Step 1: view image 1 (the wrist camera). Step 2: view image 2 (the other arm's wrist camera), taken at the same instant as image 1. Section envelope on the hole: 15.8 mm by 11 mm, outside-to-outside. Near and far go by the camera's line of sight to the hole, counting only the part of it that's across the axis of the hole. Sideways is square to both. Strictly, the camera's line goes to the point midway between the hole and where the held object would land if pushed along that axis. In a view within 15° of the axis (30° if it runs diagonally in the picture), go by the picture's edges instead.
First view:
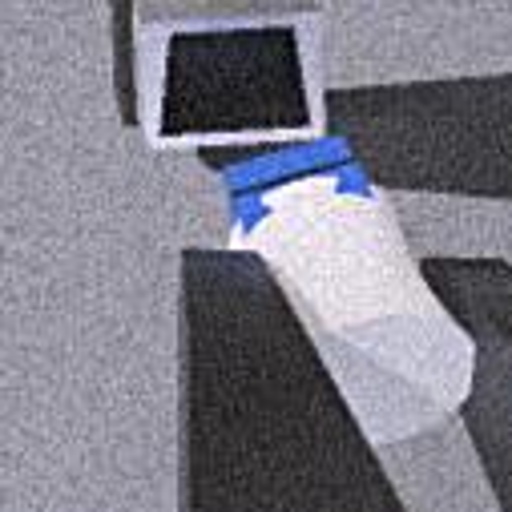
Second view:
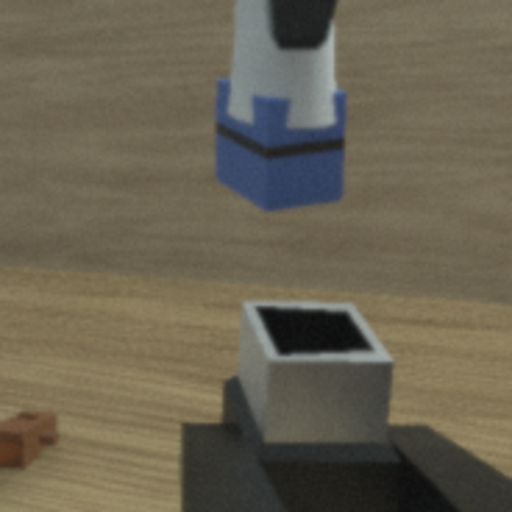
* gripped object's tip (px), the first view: [293, 193]
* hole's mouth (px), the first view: [233, 81]
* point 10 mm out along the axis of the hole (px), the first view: [249, 114]
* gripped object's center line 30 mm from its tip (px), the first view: [368, 358]
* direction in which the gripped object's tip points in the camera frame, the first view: [0.00, -0.29, 0.96]
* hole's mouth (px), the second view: [313, 329]
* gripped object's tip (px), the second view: [279, 192]
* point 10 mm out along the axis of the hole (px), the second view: [319, 246]
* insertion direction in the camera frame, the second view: [-0.01, 0.97, 0.26]
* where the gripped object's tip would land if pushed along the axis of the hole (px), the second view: [270, 338]
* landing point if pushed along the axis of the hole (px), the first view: [262, 129]
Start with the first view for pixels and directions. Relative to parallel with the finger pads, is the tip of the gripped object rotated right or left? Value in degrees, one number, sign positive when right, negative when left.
-1.1
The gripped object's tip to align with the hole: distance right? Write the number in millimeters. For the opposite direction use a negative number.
0
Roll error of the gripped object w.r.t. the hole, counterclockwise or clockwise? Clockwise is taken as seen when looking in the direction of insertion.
counterclockwise
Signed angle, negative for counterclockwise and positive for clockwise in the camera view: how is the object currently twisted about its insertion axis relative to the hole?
-14.0°
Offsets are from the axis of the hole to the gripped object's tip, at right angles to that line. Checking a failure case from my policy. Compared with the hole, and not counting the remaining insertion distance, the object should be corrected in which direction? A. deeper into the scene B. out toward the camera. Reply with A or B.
B
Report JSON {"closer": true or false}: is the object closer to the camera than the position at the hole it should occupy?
{"closer": false}
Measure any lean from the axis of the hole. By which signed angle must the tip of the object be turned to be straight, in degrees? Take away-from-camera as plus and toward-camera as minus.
+2.2°
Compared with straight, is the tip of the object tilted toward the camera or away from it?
The tip is tilted 2.2° toward the camera.
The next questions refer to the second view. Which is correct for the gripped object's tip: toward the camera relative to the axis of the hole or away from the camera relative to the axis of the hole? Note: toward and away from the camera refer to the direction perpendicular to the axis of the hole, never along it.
toward
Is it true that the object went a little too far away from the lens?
No
